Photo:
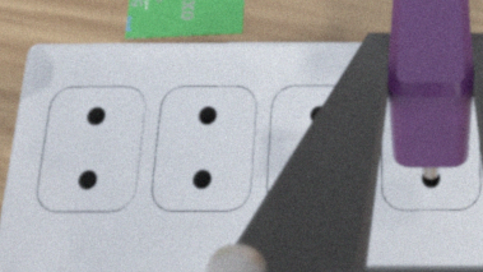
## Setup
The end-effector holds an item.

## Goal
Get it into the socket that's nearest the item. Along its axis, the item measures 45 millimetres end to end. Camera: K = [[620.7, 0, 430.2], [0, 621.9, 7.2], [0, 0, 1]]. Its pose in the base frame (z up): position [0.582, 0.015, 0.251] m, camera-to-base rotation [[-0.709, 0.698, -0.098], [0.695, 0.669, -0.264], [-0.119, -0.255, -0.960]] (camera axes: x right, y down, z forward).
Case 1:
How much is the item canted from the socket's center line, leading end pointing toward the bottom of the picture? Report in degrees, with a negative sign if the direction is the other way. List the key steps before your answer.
Leading end at [430, 140]
30 mm back along its center line: [430, 63]
If it were straight, that would be at [430, 133]
The difference has a component of 72.6 px toward the top of the picture
At about 4.5 px/mm, that's 72.6 / 4.5 = 16.1 mm
Its back end leans asin(16.1 / 30) = 32° that way, so its leading end points toward the bottom of the picture
=> 32

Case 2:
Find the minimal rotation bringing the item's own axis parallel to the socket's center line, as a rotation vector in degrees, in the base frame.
[-23, 23, -4]

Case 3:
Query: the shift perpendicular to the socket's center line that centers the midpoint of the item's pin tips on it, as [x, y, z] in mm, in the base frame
[0.2, 0.2, 0.0]

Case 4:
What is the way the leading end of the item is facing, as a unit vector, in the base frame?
[0.45, 0.31, -0.84]

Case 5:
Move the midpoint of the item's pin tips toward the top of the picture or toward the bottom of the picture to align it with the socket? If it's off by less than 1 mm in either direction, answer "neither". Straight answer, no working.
neither

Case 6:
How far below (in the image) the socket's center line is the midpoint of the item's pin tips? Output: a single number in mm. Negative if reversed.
-0.3
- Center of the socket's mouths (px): [430, 146]
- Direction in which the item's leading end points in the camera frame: [0.00, 0.74, 0.68]

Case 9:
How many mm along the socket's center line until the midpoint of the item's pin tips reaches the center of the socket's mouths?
Can't tell exactly when looking along the axis: about 18 to 39 mm. A look from the side would settle it.
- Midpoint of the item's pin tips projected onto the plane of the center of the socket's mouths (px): [430, 145]
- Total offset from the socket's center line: 0.3 mm
